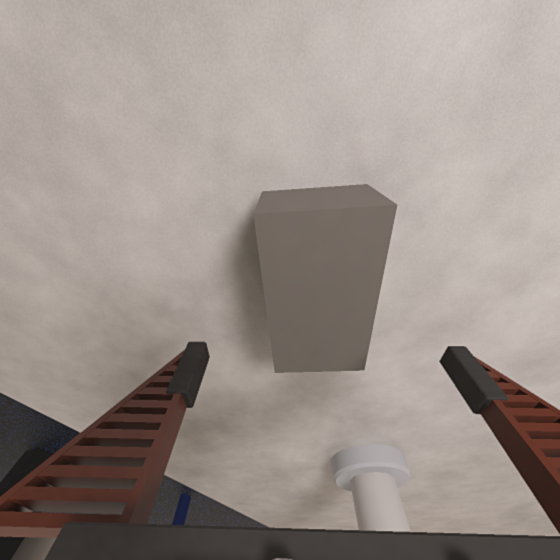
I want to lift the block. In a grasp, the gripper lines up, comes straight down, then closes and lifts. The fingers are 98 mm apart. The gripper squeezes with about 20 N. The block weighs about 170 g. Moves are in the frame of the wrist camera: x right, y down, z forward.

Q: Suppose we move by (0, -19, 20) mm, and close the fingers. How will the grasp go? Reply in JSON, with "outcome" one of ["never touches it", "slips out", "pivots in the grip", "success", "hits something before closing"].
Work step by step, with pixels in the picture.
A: Open fingertips: (221, 300) and (416, 303)
Their height above the table: 31 mm
Way in: clear.
The fingers overlap it by 6 mm from their tips.
Width at the pads: 52 mm
Once gripped, the pads press on it head-on.
Weight: about 170 g
Center of mass: (316, 287), 1 mm horizontally from the middle of where it's gripped
The pads can hold that.
Answer: {"outcome": "success"}
